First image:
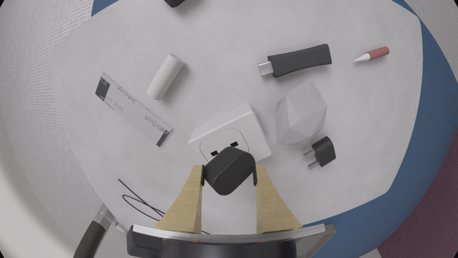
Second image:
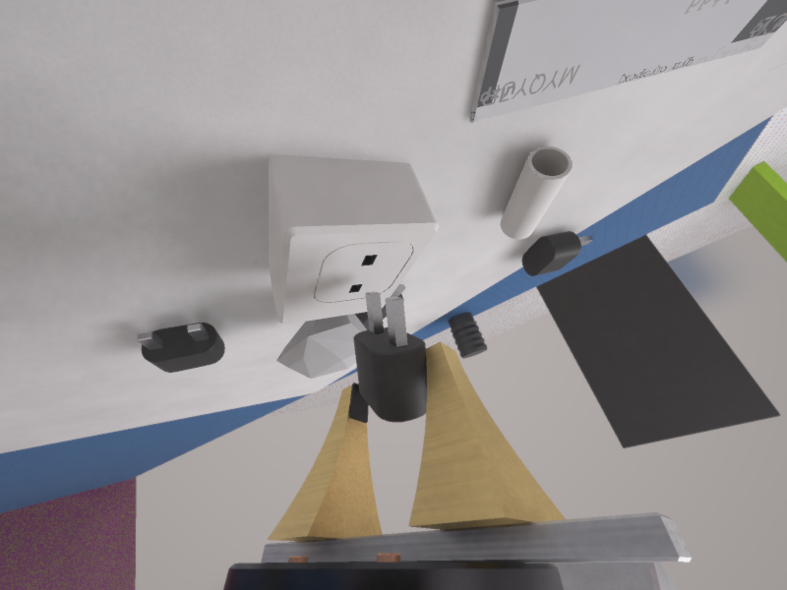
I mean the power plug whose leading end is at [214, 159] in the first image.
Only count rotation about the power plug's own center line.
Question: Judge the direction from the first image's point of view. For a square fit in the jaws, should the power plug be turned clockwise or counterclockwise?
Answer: clockwise
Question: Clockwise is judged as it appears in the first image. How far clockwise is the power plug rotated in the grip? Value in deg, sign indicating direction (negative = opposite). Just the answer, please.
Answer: -36
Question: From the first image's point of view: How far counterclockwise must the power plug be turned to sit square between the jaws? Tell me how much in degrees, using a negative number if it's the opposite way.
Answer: -36
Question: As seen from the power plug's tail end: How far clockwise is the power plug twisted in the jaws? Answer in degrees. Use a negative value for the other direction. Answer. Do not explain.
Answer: -36
